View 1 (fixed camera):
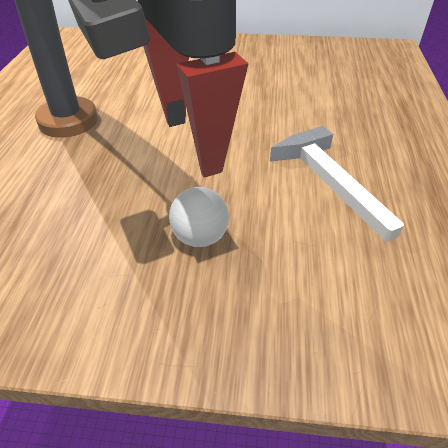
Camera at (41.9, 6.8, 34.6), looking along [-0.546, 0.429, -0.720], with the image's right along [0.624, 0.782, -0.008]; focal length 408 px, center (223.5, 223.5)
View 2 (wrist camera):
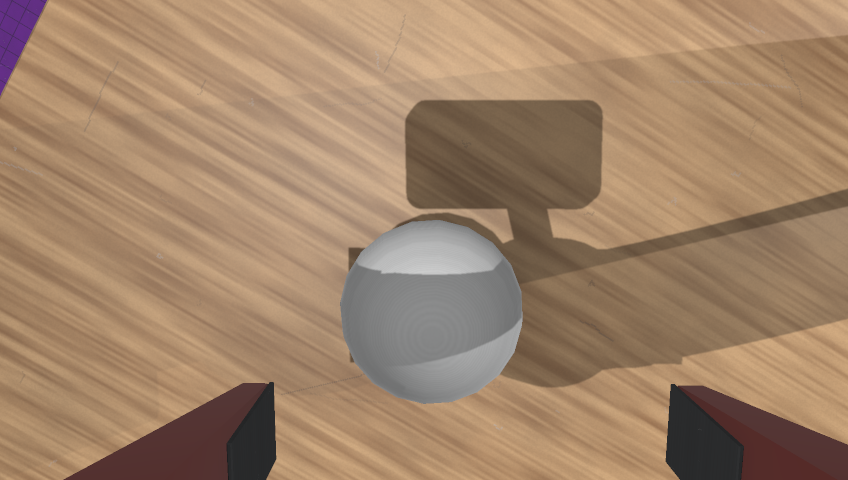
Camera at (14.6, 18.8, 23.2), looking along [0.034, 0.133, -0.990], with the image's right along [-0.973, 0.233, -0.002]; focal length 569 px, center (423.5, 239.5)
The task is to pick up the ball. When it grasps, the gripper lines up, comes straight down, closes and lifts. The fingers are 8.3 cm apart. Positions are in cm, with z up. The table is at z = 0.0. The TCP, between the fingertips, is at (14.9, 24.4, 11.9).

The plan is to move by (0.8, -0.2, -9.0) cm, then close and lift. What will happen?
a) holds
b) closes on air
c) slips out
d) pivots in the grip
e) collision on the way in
a

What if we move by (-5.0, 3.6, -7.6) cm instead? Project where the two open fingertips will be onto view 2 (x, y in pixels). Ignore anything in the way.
(499, 387) and (737, 388)

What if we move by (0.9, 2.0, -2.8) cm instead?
(289, 450) and (602, 452)

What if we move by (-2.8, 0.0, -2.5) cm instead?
(406, 352) and (734, 354)

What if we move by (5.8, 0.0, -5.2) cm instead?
(138, 385) and (409, 386)

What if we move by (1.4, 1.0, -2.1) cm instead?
(253, 431) and (584, 433)

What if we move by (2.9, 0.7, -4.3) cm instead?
(223, 399) and (509, 400)

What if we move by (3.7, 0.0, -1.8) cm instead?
(148, 420) and (486, 422)
